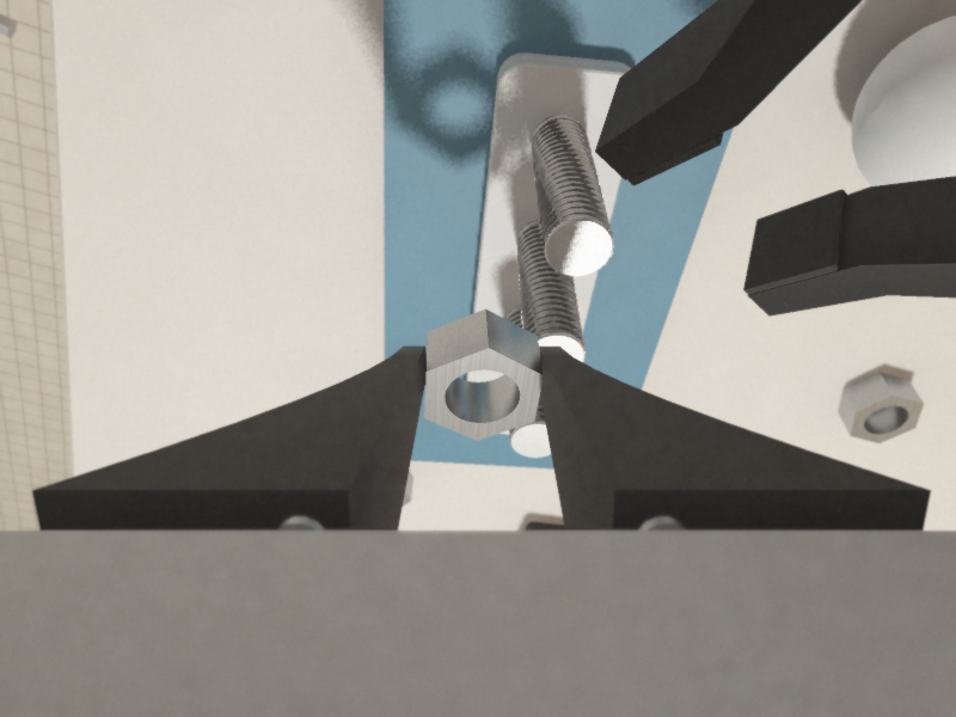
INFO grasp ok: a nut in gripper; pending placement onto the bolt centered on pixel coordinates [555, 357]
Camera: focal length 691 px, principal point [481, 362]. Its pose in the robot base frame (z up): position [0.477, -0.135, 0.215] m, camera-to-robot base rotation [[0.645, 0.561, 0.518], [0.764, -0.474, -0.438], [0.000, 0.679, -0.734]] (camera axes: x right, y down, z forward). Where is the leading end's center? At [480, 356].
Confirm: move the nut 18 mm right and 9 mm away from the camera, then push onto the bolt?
No. Swing the nut's rear end 2° left, pivoting on its leading end. Then make that move, and guide it straight on.

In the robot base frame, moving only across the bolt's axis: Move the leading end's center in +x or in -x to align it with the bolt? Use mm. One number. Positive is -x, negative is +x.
-18

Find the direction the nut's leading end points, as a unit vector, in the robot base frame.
[-0.03, -0.03, -1.00]

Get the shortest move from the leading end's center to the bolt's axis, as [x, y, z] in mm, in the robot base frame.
[18.2, 9.7, 0.0]

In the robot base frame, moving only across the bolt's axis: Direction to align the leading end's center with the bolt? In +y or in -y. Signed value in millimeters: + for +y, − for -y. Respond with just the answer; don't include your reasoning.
+10

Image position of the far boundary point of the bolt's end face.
[555, 377]

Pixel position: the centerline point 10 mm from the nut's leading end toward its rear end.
[481, 386]

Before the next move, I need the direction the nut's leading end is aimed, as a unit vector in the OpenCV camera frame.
[-0.04, -0.68, 0.73]

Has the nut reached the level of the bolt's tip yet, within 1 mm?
No

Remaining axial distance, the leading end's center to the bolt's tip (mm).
8 mm

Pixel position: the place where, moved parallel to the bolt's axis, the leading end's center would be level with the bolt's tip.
[480, 334]

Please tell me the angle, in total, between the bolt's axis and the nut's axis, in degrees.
2
